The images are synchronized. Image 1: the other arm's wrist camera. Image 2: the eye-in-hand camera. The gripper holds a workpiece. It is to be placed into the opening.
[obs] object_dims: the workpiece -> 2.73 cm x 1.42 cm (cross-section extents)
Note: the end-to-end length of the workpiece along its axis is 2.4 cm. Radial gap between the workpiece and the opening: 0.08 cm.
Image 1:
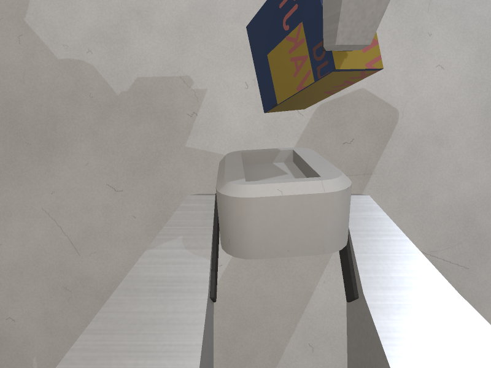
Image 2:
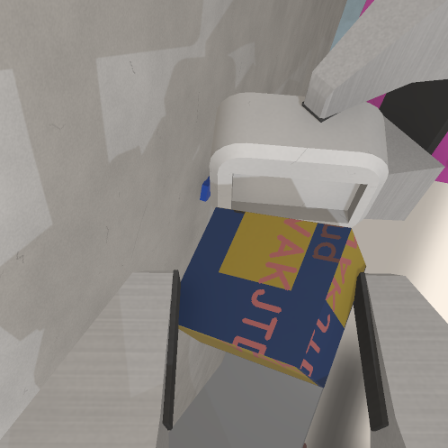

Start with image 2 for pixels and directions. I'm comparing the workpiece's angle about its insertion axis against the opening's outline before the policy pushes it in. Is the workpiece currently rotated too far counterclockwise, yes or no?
Yes.
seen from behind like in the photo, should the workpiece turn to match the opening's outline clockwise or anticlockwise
clockwise
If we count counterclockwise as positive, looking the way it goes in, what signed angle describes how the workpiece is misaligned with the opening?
26°
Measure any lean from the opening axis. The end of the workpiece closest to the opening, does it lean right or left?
It leans right.
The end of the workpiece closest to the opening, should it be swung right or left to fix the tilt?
It should be swung left.
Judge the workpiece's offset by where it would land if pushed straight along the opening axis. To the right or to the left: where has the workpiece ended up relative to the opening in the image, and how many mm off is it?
To the left, 0.7 mm
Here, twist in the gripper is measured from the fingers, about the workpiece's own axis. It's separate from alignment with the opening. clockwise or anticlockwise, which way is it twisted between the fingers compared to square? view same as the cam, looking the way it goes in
anticlockwise
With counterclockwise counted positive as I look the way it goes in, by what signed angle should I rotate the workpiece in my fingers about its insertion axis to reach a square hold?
-28°
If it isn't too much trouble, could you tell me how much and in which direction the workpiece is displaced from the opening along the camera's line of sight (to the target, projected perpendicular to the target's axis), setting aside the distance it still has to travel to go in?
11.3 mm toward the camera
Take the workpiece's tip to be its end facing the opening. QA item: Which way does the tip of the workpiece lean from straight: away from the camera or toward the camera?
The tip leans 6° toward the camera.
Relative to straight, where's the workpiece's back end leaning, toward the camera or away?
It's leaning away from the camera.
